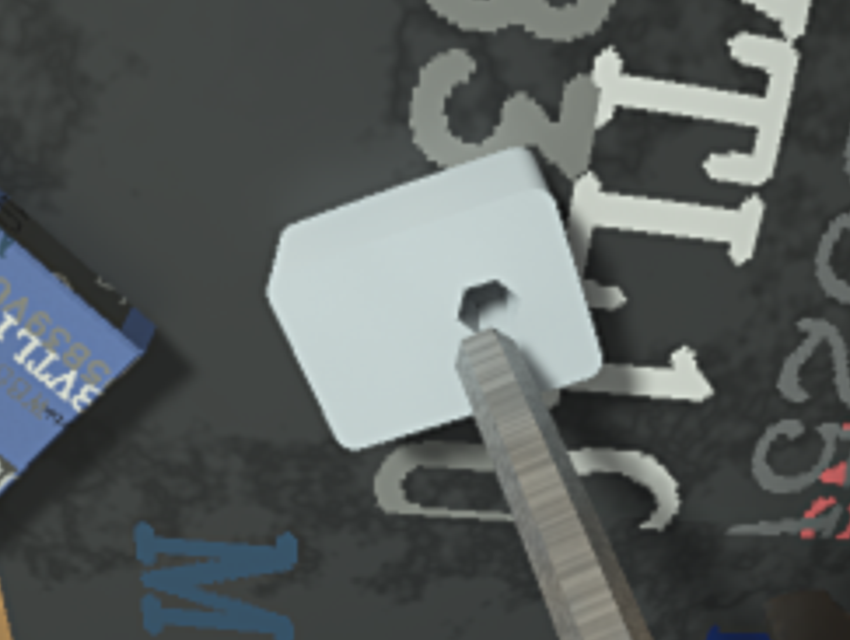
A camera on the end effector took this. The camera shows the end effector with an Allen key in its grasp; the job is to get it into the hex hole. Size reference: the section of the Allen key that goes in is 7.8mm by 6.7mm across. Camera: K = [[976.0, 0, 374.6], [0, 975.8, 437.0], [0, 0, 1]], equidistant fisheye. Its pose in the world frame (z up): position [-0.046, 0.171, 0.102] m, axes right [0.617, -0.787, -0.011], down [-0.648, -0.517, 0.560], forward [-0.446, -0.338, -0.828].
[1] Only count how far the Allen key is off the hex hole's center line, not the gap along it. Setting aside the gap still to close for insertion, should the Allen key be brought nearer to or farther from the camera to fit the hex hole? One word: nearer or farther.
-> nearer

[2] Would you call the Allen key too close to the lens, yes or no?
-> No

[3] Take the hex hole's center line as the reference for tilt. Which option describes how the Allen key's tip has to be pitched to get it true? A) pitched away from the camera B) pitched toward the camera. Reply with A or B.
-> A

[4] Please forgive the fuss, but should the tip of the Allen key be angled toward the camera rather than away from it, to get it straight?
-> No

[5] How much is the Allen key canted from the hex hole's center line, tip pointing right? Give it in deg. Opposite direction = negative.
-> -9

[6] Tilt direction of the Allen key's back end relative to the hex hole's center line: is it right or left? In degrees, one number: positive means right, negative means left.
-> +9

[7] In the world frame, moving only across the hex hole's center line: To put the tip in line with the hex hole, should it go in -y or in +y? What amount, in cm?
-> +y, 0.22 cm

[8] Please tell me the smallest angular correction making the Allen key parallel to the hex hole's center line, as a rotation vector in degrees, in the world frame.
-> [-15, 0, 0]

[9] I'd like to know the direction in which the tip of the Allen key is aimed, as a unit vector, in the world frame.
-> [0.00, 0.25, -0.97]

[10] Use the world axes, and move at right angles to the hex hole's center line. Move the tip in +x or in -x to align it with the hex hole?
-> +x
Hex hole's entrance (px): (488, 309)
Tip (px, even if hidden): (483, 350)
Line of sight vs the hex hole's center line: 27 deg
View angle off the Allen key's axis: 42 deg
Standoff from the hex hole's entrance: 0.26 cm
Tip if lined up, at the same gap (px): (490, 318)
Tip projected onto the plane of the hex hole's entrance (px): (481, 340)
